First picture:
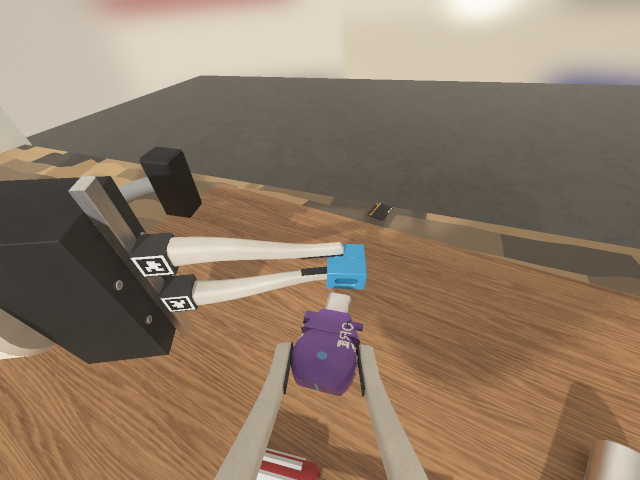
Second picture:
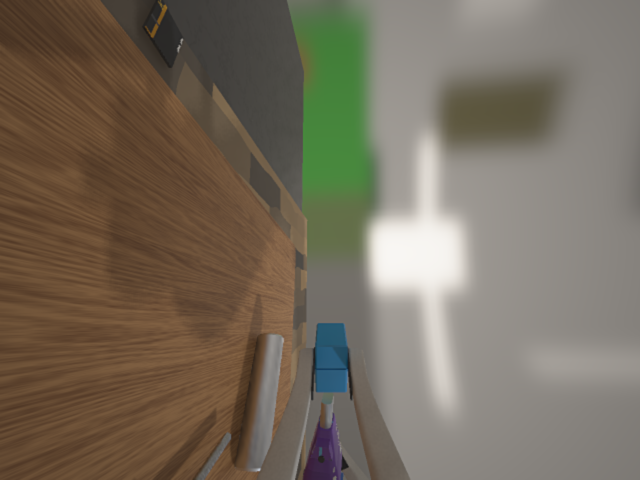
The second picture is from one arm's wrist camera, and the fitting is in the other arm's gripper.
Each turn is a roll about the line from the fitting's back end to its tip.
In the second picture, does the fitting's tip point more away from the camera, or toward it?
Toward
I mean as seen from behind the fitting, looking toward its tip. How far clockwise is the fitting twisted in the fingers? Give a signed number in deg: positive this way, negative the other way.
-7
